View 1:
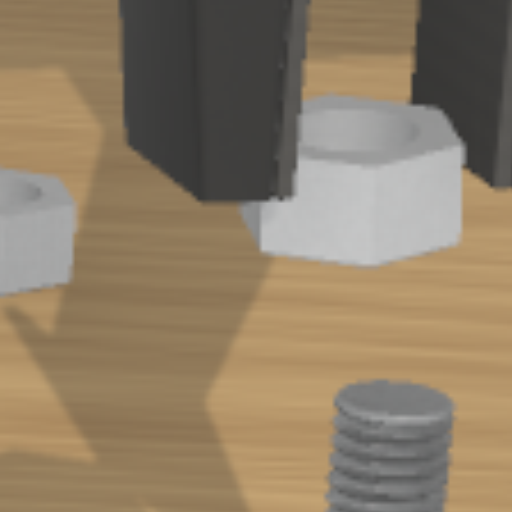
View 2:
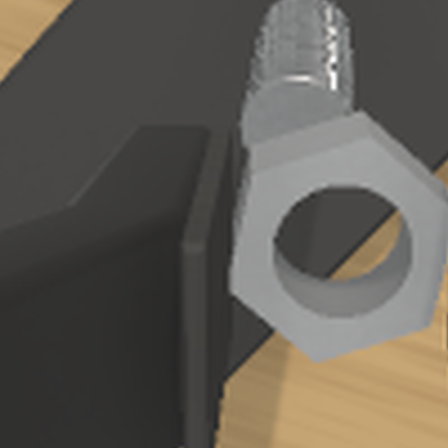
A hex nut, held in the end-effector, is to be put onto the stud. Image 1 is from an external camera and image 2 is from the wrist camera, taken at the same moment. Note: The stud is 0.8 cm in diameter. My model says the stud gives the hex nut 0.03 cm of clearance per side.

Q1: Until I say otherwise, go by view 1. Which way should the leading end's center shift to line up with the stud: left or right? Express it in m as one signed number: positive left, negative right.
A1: -0.0038
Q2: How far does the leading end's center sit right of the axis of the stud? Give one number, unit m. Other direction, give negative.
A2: -0.0038
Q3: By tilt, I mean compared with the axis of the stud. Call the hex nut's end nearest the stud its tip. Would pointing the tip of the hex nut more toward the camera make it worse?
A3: No
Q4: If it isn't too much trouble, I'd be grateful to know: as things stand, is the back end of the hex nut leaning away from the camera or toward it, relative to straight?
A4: Toward
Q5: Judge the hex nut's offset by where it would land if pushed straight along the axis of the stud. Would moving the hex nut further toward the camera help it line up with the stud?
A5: Yes
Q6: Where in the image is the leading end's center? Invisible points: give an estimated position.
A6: (349, 231)
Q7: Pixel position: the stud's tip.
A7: (395, 398)
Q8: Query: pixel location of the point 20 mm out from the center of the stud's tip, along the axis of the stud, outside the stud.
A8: (421, 96)
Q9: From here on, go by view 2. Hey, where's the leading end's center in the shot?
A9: (335, 218)
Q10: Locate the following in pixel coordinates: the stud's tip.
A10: (296, 130)
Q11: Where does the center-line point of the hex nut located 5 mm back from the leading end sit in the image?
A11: (340, 243)
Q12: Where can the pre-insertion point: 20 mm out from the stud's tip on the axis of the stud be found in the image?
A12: (287, 222)
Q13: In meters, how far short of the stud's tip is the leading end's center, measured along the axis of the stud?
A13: 0.0103 m
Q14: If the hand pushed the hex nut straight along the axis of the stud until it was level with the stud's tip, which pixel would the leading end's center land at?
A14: (335, 171)
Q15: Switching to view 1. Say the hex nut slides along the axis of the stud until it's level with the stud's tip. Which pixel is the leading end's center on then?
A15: (336, 385)
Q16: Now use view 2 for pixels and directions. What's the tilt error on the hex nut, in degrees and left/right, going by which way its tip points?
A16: 4° left
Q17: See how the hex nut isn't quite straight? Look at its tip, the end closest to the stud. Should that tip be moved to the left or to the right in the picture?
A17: Right
